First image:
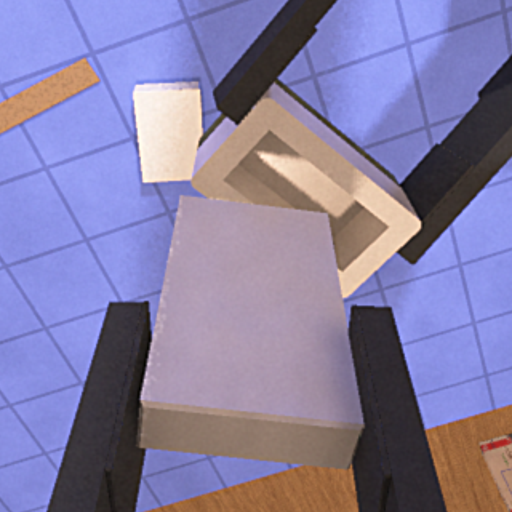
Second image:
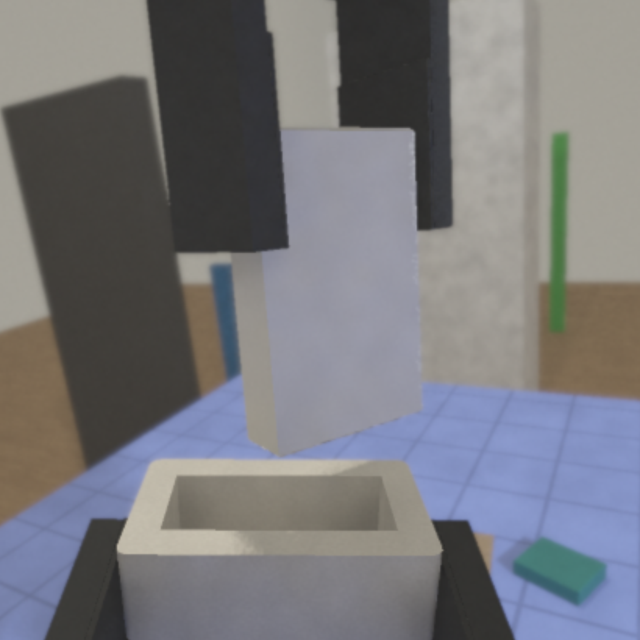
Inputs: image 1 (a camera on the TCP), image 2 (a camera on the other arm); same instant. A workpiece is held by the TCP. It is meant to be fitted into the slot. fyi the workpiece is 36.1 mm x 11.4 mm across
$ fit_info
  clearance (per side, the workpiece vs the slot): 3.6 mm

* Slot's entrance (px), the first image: (307, 203)
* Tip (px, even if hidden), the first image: (251, 221)
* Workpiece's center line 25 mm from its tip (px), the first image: (250, 294)
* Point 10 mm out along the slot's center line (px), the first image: (311, 222)
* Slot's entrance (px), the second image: (278, 500)
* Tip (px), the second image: (338, 427)
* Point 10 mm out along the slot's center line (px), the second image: (278, 455)
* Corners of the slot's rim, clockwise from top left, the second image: (176, 475), (381, 475), (398, 531), (159, 530)
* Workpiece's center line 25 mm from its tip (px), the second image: (331, 306)
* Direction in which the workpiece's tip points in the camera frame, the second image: [0.08, 0.98, 0.20]
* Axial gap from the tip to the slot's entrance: 11.6 mm
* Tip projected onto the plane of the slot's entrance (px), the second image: (336, 476)
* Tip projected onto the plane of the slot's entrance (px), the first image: (250, 200)
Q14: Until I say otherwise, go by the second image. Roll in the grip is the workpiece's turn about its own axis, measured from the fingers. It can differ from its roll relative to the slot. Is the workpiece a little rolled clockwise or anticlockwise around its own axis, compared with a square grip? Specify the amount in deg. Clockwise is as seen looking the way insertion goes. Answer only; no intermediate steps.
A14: 8° clockwise
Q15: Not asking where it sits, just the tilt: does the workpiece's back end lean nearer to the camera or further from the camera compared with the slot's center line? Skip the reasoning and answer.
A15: Further
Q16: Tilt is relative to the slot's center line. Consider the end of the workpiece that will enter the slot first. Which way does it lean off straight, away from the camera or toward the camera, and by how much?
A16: Toward the camera, 7°
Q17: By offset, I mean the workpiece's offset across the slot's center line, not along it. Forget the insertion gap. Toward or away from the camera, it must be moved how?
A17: Toward the camera
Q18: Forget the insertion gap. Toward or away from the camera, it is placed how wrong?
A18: Too far away from the camera
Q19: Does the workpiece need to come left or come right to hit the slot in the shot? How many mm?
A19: Left, 11.7 mm
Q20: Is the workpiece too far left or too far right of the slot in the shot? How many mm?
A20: Right, 11.7 mm
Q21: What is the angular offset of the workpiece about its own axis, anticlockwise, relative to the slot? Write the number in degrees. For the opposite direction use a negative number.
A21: +33
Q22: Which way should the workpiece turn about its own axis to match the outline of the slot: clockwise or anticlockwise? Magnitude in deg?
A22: 33° clockwise
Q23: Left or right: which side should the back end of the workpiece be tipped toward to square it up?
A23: Right
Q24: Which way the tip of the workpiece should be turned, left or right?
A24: It should be turned to the left.
